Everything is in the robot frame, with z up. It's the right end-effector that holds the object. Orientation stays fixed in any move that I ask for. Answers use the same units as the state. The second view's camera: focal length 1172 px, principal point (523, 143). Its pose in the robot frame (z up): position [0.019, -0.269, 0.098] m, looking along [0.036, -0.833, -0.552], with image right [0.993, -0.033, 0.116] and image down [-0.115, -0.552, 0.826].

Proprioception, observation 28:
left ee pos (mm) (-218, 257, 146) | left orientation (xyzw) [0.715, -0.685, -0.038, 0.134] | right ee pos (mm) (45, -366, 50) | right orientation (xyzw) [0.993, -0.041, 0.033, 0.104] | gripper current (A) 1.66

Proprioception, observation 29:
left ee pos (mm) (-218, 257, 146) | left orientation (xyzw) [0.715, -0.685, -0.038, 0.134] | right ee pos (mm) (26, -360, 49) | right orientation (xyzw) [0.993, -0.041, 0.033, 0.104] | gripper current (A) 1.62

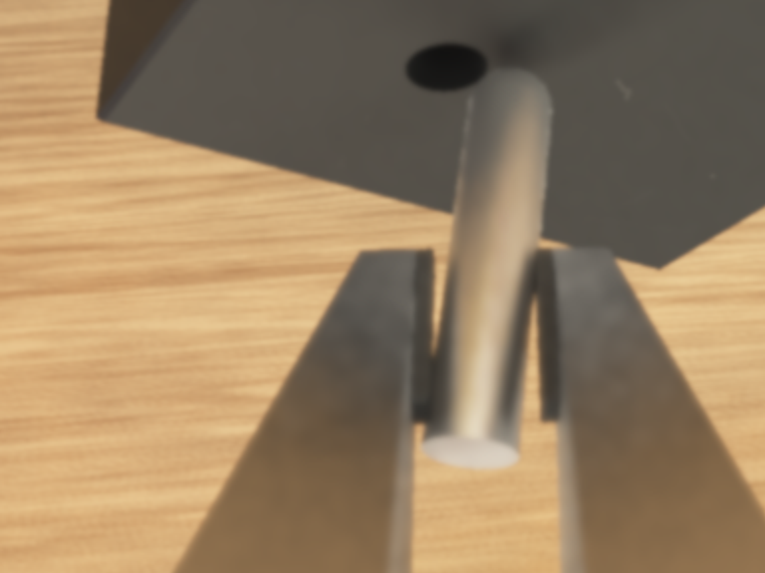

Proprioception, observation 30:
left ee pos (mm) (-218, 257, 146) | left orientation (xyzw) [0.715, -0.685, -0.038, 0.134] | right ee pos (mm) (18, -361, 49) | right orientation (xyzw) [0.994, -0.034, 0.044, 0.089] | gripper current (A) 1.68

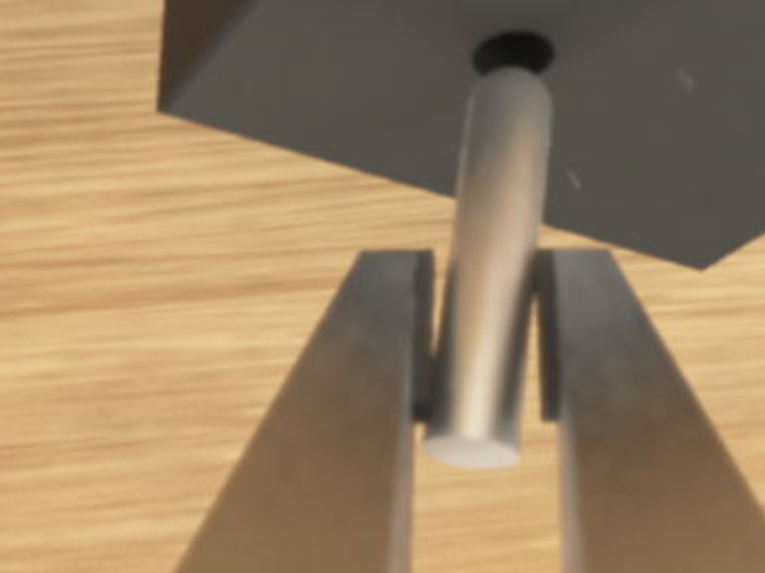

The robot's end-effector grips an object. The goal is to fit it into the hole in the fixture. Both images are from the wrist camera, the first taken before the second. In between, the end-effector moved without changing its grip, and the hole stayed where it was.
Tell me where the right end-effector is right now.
(18, -361, 49)

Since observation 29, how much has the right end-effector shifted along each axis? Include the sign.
(-8, -1, 0)

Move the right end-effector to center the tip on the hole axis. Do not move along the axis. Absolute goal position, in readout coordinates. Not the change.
(18, -360, 49)

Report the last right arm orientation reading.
[0.994, -0.034, 0.044, 0.089]
